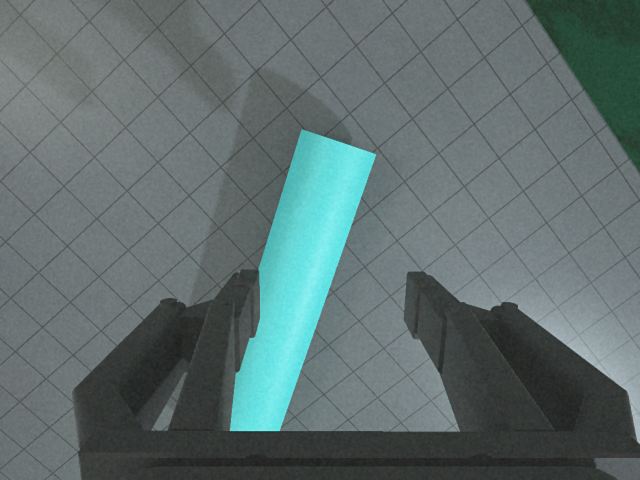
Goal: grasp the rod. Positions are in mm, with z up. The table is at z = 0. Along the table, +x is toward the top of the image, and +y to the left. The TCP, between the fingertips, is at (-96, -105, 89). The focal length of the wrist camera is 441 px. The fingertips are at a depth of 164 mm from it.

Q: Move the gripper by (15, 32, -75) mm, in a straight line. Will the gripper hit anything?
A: Yes

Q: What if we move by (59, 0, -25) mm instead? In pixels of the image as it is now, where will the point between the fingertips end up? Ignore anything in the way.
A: (330, 132)

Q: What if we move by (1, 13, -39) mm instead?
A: (299, 264)

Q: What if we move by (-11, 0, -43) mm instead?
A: (327, 285)

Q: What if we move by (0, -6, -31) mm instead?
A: (341, 270)
